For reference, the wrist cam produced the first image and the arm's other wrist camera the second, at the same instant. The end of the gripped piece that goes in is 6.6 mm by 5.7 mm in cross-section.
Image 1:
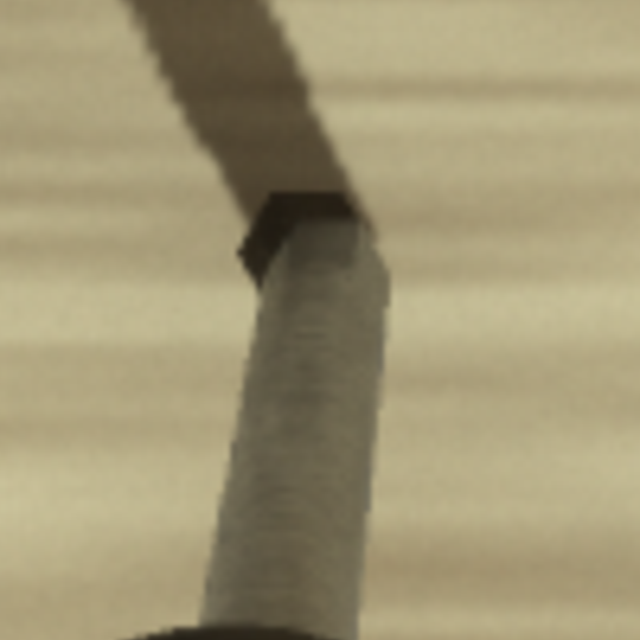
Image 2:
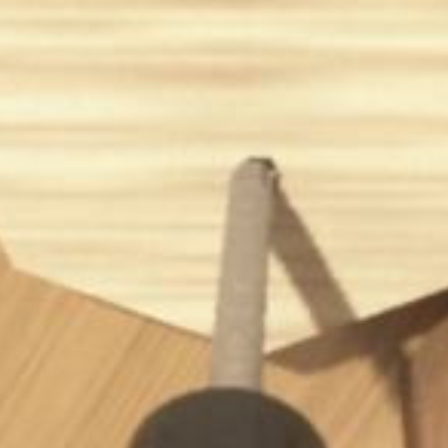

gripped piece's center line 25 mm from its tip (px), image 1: (306, 426)

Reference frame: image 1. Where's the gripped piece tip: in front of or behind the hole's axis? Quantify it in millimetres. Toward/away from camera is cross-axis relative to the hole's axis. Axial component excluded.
behind, 0.4 mm
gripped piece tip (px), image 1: (328, 273)
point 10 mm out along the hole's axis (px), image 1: (297, 308)
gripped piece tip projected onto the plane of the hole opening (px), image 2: (251, 173)
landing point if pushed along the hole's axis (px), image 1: (329, 265)
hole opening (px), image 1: (306, 252)
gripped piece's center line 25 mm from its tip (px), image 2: (245, 247)
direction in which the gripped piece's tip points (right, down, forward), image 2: [0.00, -0.45, 0.89]

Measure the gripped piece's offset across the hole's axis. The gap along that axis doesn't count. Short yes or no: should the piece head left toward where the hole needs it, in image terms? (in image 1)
Yes

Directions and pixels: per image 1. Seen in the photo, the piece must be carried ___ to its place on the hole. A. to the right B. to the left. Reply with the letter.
B
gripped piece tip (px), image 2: (251, 177)
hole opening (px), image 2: (259, 176)
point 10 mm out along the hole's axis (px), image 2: (257, 203)
